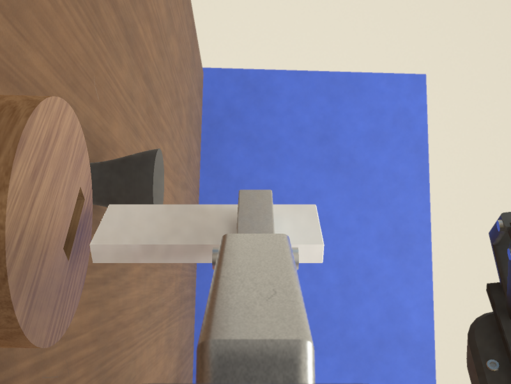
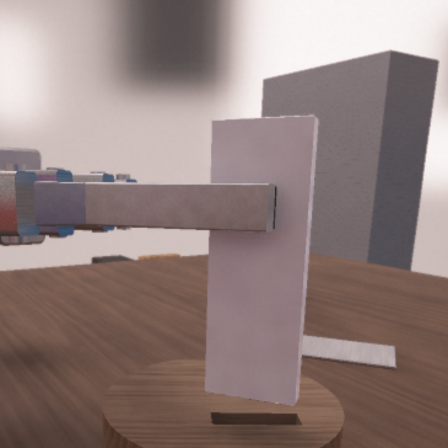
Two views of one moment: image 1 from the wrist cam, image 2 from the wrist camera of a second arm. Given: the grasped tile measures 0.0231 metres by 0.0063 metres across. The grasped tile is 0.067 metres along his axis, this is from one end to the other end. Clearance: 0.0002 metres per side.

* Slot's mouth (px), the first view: [74, 222]
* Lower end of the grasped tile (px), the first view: [100, 232]
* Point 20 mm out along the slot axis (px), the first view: [140, 224]
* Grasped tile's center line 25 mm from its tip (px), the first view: [182, 232]
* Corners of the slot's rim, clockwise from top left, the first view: [80, 186], [84, 199], [68, 261], [63, 248]
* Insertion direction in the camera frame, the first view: [-1.00, -0.02, -0.03]
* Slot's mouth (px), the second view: [255, 418]
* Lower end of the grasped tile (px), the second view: [251, 394]
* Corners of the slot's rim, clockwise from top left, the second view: [210, 412], [296, 413], [302, 425], [212, 424]
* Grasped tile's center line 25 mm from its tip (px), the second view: [255, 299]
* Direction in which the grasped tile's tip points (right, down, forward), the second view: [-0.01, 0.97, 0.23]
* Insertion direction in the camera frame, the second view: [-0.01, 0.96, 0.26]
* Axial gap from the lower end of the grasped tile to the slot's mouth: 7.8 mm
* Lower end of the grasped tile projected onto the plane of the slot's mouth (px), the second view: [249, 422]
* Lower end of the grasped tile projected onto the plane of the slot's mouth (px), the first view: [74, 231]
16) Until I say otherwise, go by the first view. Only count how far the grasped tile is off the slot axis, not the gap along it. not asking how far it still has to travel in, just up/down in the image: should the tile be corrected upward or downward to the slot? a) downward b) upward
b
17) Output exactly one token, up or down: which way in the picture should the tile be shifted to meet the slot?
up
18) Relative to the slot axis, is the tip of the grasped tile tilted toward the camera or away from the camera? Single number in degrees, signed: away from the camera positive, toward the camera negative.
+2
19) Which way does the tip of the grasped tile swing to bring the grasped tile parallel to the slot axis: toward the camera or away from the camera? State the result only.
Toward
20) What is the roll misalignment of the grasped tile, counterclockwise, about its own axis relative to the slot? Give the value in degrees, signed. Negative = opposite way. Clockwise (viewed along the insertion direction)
-22
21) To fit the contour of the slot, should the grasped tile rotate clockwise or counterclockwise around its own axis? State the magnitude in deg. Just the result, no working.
Counterclockwise, 22 deg
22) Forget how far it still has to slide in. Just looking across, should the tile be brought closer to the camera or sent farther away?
closer
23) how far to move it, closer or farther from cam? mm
closer, 0.6 mm
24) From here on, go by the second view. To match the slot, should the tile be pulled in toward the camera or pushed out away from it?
Pushed out
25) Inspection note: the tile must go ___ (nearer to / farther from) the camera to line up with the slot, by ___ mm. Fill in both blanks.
Farther from, 2.4 mm
